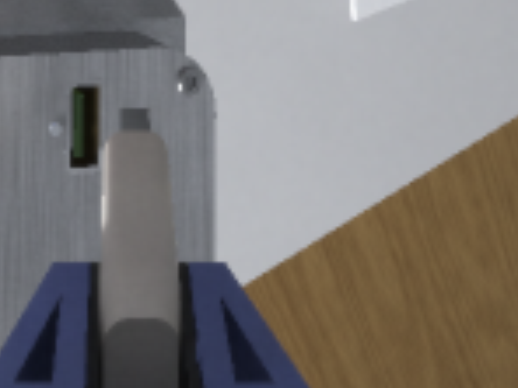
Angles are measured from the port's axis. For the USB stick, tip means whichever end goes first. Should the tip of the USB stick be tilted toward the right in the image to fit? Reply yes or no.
no

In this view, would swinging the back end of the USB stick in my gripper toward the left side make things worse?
Yes

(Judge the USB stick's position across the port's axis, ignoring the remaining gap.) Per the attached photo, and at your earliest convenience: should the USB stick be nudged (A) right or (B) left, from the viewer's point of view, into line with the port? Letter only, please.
B

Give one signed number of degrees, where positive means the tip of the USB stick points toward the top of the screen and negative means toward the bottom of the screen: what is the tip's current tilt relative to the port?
9.6
